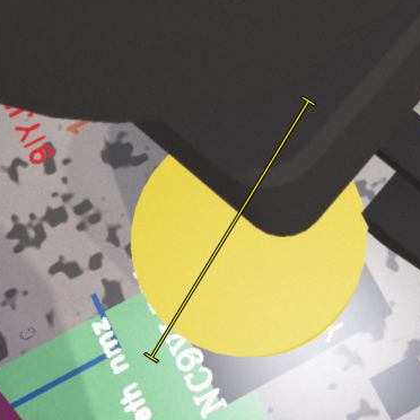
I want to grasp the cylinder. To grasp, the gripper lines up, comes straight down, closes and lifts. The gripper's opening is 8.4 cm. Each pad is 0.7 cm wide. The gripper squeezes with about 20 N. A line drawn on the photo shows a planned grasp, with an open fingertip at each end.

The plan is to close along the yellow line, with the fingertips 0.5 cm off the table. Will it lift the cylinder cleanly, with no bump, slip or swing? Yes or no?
Yes
